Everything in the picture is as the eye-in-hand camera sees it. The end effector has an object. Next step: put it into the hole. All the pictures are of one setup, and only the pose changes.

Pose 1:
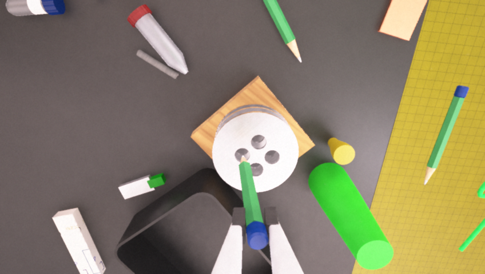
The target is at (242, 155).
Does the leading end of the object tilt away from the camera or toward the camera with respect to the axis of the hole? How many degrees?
0 degrees
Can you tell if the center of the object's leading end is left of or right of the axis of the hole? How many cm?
0.04 cm right
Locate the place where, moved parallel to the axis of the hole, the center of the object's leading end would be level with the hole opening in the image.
(242, 149)
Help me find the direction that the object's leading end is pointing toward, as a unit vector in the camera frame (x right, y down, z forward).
[-0.06, -0.33, 0.94]

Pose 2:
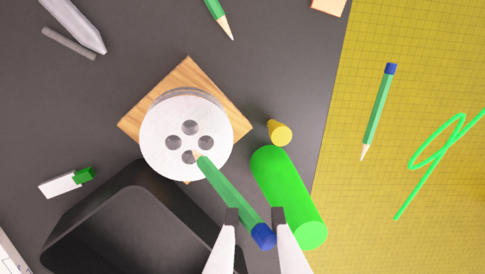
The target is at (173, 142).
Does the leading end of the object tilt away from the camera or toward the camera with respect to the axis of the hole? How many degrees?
3 degrees toward
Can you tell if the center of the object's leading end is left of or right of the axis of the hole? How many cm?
1.40 cm right
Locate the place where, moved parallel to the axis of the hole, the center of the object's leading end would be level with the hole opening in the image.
(191, 141)
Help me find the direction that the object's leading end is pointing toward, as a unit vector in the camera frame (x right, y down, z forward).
[-0.48, -0.41, 0.77]

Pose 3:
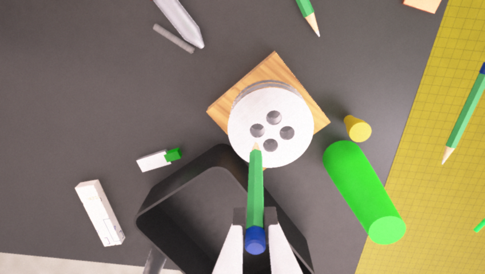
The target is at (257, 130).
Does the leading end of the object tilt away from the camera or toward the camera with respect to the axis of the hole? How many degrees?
5 degrees toward
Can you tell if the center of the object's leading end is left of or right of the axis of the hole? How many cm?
0.13 cm left
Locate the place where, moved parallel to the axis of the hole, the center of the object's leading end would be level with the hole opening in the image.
(255, 129)
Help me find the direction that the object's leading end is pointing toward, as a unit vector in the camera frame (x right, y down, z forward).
[0.05, -0.48, 0.87]

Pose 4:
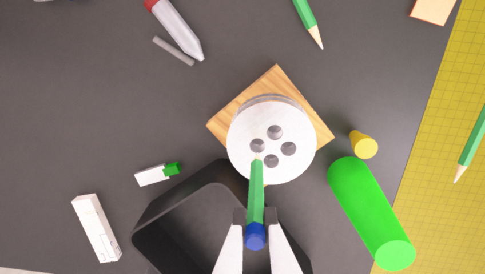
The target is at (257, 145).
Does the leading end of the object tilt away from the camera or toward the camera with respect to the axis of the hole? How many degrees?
0 degrees
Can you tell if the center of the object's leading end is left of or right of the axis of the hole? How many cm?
0.01 cm right
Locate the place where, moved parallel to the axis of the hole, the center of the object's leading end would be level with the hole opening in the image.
(257, 148)
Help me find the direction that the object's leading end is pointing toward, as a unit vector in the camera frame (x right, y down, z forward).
[0.07, -0.36, 0.93]

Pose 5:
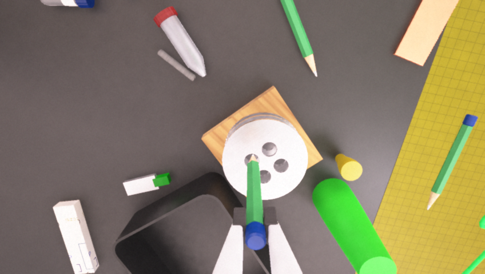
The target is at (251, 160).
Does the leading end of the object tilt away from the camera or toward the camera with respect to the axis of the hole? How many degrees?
3 degrees toward
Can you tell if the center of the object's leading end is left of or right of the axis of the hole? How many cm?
0.13 cm right
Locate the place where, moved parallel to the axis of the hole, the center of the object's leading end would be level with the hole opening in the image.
(252, 149)
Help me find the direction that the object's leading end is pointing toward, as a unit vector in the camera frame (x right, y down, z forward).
[0.03, -0.34, 0.94]

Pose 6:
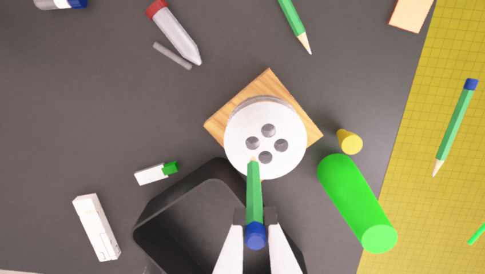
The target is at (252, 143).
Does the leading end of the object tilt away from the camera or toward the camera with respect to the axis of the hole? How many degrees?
0 degrees
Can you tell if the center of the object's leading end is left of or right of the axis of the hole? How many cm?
0.00 cm
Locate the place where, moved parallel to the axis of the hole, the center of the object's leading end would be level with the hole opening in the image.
(252, 143)
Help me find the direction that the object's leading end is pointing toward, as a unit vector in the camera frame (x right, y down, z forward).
[0.03, -0.34, 0.94]
